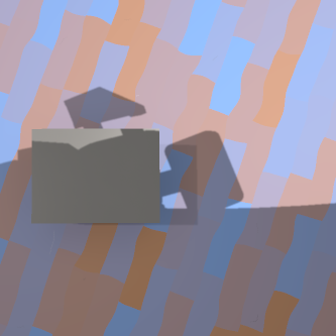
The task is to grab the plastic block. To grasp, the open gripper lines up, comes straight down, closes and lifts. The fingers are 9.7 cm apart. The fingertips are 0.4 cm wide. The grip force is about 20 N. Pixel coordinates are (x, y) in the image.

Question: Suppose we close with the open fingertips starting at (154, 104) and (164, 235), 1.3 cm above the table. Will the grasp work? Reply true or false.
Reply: false
